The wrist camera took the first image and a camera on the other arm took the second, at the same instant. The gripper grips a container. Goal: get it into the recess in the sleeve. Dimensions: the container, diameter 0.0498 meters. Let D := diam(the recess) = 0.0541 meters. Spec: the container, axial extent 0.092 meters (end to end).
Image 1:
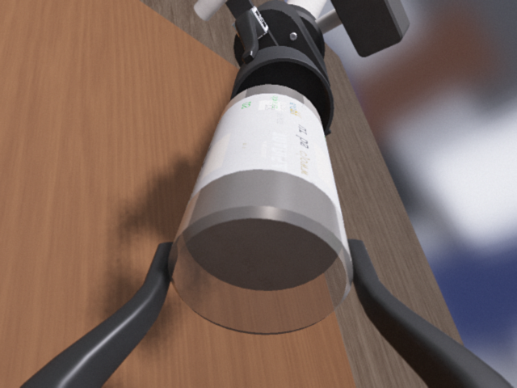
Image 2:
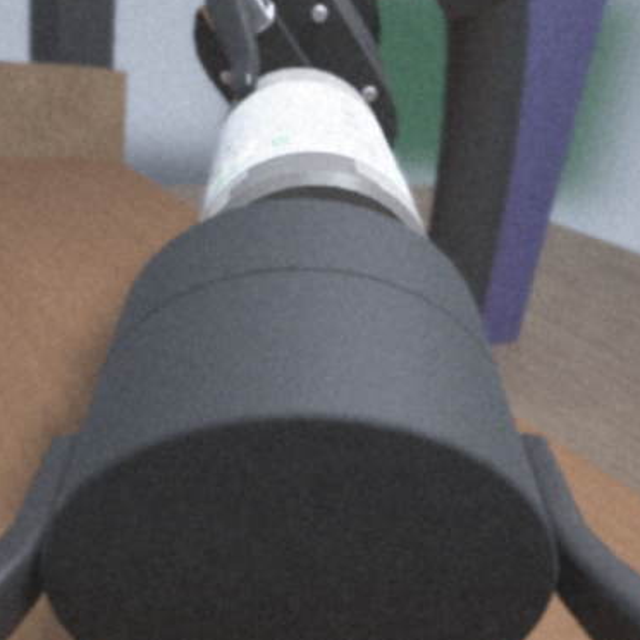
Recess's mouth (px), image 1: (281, 113)
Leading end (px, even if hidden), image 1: (269, 134)
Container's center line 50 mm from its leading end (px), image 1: (265, 194)
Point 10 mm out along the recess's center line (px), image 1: (282, 118)
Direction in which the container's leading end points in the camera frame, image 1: [0.06, -0.58, 0.82]
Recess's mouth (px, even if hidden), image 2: (299, 360)
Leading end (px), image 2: (313, 294)
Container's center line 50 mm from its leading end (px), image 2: (303, 201)
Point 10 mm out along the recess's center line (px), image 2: (299, 323)
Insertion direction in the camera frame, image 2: [0.00, 0.59, -0.80]
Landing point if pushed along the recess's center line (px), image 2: (315, 392)
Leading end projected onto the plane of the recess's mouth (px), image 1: (268, 116)
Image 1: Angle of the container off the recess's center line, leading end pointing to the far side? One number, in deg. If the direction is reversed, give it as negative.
-4
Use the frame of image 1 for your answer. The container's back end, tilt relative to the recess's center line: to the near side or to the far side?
Far side
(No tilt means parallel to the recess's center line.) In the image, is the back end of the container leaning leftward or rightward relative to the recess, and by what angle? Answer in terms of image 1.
Leftward, 4°
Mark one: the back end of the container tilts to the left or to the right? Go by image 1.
left
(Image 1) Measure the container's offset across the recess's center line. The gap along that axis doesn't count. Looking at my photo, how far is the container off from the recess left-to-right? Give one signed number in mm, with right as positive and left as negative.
-7.5 mm
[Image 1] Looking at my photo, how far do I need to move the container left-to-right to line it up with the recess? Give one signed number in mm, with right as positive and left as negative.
+7.5 mm
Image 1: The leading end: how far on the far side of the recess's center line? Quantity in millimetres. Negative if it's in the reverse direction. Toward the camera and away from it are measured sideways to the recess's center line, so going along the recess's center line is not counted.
0.5
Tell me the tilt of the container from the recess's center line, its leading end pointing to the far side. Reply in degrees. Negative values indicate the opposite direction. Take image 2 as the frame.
-6
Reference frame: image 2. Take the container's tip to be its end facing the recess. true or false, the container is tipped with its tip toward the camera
true
